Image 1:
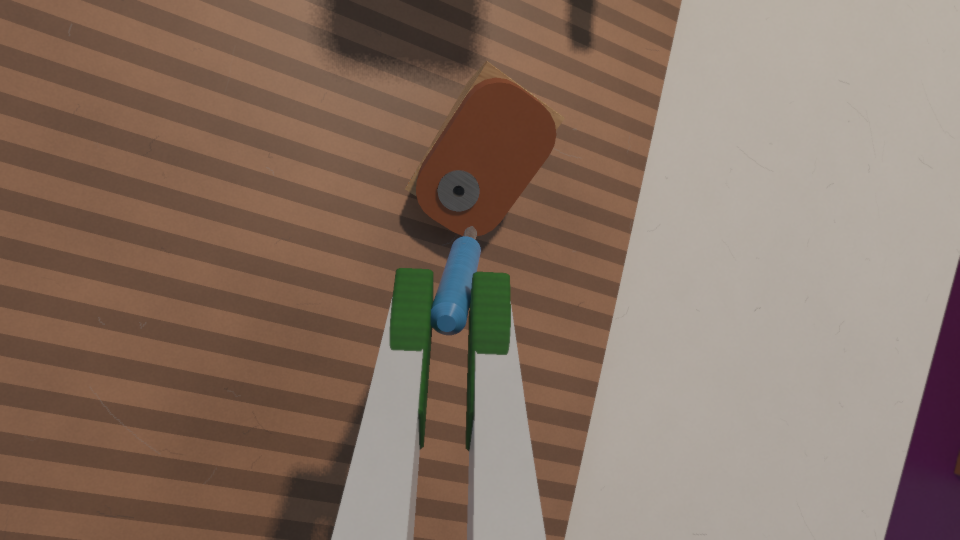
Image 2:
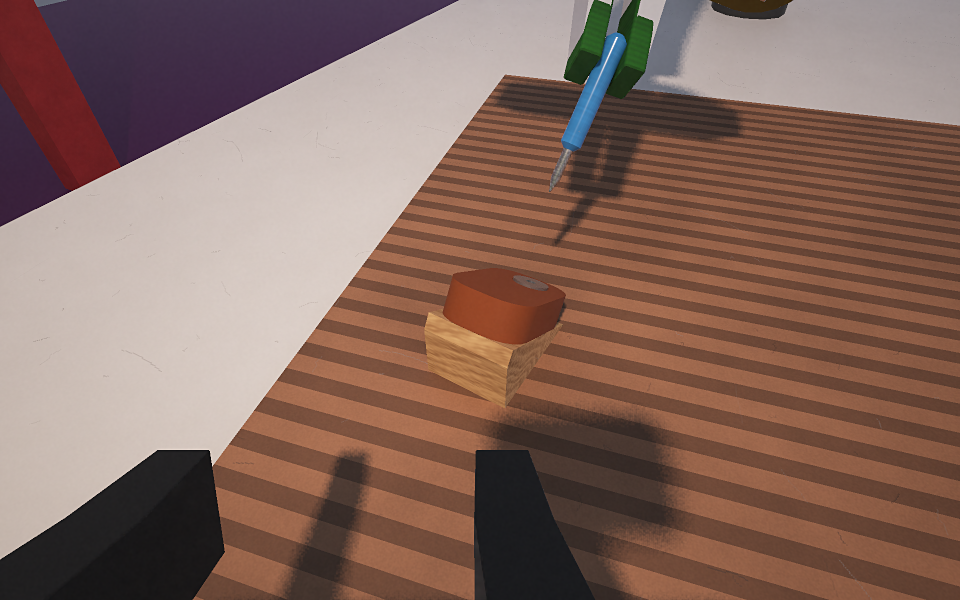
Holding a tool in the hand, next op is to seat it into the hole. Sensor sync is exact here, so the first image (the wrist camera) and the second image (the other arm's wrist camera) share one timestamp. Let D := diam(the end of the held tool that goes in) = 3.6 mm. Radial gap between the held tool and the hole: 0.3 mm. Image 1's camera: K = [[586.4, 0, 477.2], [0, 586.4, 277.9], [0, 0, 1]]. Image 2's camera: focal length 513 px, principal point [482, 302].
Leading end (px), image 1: [472, 226]
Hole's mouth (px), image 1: [458, 191]
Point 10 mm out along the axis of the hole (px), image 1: [458, 200]
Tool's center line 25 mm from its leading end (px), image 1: [463, 260]
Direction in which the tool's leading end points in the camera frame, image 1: [0.08, -0.42, 0.91]
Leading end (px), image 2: [549, 192]
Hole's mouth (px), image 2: [531, 281]
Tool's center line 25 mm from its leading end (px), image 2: [578, 127]
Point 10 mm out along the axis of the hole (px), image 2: [538, 257]
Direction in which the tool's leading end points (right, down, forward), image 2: [-0.39, 0.89, 0.24]
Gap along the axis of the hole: 34.9 mm
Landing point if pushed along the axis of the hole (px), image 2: [521, 279]
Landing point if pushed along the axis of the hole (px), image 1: [469, 192]
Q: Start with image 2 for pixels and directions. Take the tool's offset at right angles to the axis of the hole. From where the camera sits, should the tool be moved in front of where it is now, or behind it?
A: behind
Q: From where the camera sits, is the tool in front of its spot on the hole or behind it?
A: in front
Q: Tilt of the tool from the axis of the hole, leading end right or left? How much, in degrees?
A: 7 deg left
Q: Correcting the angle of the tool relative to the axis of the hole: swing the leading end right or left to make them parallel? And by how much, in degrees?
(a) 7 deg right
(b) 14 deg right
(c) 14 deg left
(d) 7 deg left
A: a
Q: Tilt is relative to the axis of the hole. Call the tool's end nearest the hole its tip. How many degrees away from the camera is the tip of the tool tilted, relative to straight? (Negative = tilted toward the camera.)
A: -2°
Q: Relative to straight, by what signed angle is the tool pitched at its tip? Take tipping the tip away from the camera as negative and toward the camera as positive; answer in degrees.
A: +2°
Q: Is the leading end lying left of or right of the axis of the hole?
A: Left
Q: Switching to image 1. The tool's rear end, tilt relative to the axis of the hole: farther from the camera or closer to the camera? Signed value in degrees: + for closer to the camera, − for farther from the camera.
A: 0
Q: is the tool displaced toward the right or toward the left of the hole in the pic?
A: toward the right
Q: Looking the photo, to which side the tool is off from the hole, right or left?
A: Right
